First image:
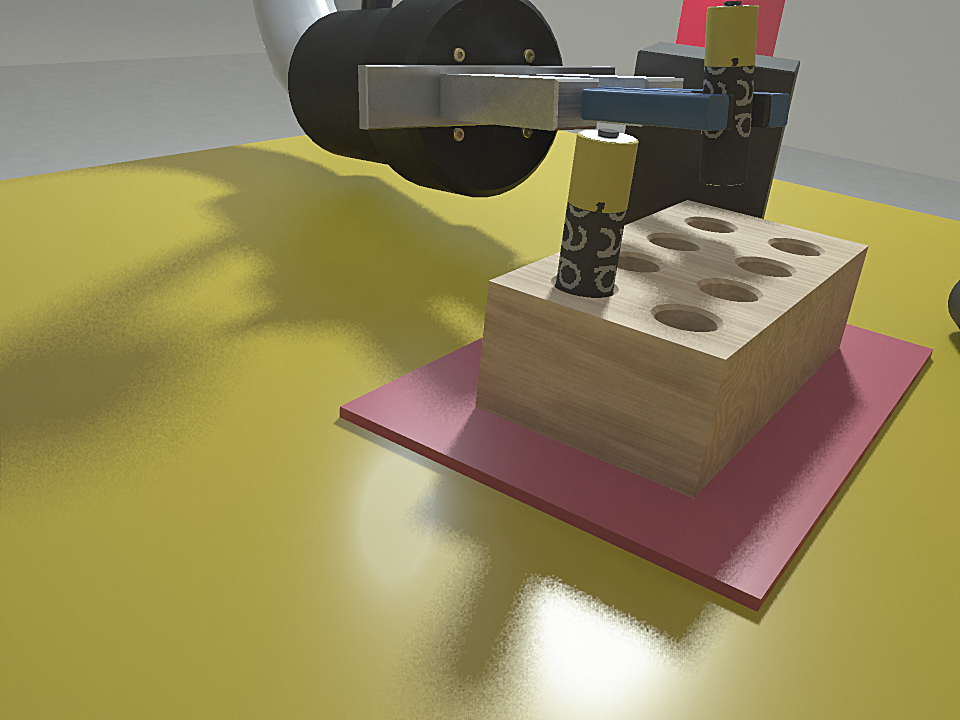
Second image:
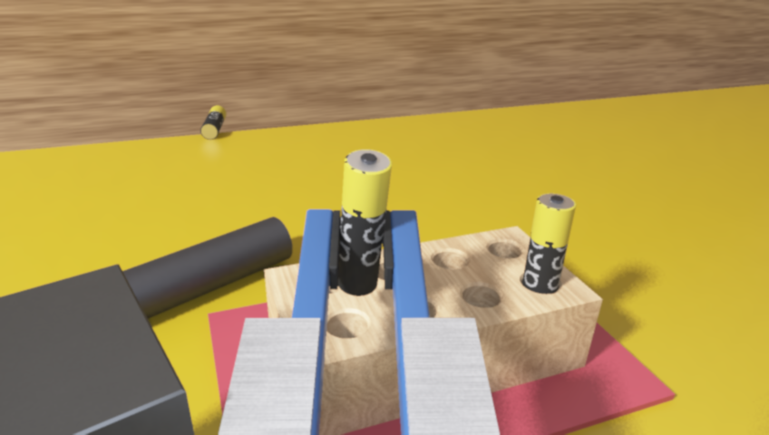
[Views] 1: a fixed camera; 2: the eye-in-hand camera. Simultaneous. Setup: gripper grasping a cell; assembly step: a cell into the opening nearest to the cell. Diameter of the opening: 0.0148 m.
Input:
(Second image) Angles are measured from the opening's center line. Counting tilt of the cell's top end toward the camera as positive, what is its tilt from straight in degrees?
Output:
8.1°
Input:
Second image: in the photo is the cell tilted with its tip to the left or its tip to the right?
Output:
left
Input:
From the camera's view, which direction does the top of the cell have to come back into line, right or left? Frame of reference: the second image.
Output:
Left
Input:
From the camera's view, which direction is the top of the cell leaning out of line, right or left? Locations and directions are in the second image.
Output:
Right
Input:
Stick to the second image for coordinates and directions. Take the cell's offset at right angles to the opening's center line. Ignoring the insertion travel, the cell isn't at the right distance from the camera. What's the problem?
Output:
It's too far from the camera.
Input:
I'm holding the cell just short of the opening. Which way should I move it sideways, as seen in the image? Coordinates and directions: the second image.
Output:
Left.
